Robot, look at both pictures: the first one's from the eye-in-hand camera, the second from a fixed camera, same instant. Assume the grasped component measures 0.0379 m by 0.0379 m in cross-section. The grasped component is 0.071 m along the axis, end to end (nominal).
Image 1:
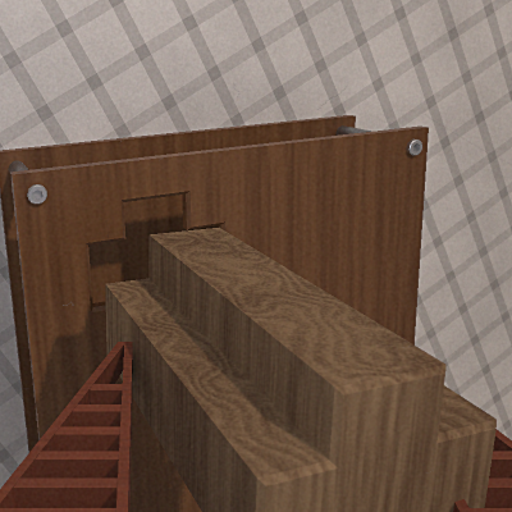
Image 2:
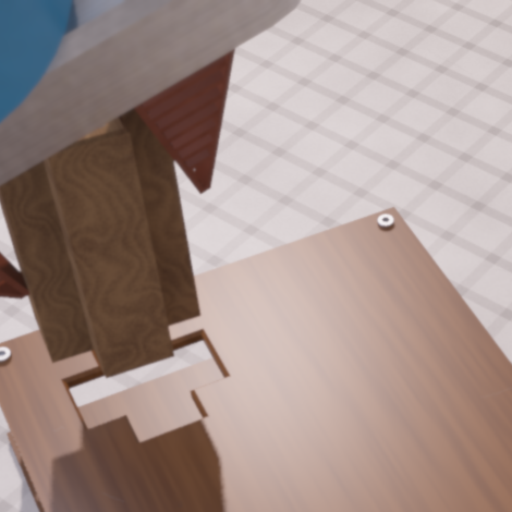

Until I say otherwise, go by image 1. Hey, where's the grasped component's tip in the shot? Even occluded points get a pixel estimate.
(182, 307)

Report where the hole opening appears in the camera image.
(159, 266)

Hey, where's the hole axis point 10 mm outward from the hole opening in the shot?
(172, 278)

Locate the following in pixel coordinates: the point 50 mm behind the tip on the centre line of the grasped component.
(298, 422)

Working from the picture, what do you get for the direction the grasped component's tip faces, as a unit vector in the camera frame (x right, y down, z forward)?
[-0.32, -0.23, 0.92]

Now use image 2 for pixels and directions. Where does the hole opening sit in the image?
(146, 377)

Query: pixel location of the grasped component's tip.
(118, 318)

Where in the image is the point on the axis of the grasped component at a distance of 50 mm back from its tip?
(81, 164)

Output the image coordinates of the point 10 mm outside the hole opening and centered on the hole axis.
(140, 352)

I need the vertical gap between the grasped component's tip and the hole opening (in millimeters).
25.5 mm

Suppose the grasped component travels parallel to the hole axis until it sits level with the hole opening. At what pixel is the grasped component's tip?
(134, 384)

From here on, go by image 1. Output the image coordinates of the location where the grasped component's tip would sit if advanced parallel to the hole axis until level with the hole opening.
(147, 272)

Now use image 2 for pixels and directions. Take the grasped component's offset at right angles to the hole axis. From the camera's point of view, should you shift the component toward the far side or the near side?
The far side

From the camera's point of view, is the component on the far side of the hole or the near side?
The near side

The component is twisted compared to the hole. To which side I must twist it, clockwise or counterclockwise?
Counterclockwise

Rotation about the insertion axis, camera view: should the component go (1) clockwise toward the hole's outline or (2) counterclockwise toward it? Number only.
2

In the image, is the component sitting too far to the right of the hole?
No

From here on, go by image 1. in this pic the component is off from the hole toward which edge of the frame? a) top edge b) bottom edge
b

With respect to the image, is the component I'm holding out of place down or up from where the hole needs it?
down
